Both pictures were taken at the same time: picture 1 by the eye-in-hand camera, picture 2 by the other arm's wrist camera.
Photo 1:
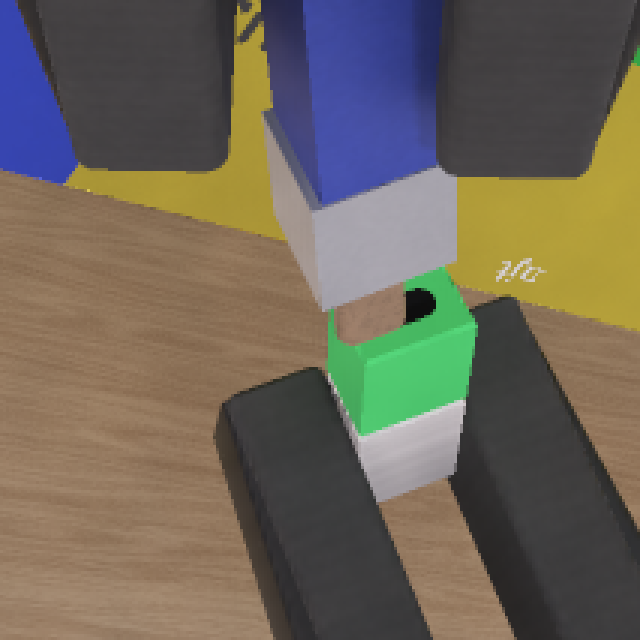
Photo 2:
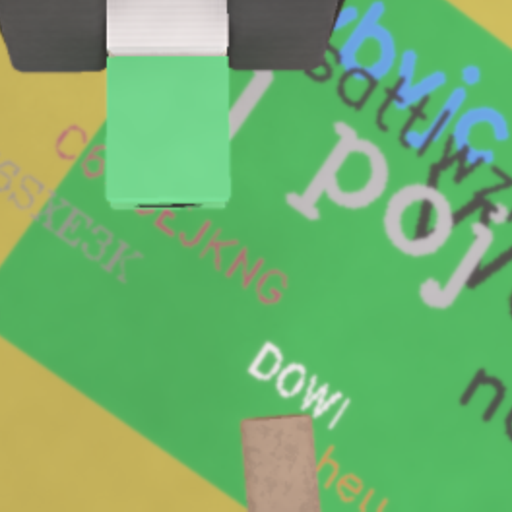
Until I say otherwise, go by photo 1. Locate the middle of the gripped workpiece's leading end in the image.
x=370, y=324
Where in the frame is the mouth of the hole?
x=403, y=309
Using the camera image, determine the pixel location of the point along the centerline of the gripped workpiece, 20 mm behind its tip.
x=361, y=178
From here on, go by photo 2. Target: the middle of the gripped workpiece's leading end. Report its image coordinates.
x=275, y=417
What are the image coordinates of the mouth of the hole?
x=168, y=205
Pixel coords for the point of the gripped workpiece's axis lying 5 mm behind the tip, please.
x=281, y=480
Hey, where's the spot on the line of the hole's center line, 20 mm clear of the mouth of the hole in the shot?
x=170, y=429
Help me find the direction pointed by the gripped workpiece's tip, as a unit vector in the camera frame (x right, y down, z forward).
[-0.08, -0.98, 0.19]
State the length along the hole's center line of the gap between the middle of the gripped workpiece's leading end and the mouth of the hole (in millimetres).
18.3
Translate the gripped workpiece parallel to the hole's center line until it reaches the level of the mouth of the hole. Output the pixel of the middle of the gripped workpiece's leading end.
x=270, y=193
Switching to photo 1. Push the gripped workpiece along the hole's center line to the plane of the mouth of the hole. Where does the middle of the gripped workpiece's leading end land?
x=362, y=435
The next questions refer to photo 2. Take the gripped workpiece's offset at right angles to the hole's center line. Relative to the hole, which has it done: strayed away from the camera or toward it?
toward
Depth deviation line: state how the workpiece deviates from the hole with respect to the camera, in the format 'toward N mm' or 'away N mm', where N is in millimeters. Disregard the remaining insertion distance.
toward 10.1 mm
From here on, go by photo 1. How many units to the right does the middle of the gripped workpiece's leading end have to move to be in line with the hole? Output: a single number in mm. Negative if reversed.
+2.7
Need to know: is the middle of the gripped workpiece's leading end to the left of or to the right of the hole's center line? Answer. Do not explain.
left
